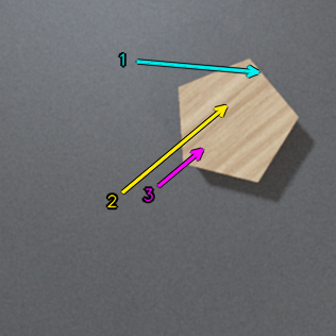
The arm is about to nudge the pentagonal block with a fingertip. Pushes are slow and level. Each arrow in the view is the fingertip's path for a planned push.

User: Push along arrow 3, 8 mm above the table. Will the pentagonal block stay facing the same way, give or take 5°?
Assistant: Yes.
